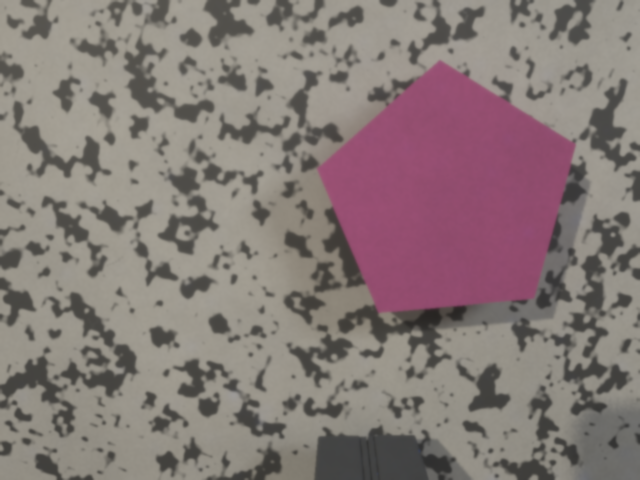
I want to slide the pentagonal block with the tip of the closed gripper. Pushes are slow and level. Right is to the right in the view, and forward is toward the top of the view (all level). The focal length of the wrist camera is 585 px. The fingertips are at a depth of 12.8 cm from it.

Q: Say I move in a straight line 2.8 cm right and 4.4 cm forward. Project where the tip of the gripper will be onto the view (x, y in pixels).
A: (501, 266)

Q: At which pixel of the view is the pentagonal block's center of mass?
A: (441, 197)

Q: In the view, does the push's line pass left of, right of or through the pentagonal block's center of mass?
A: Right of it

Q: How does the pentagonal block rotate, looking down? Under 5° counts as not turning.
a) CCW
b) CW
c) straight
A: a
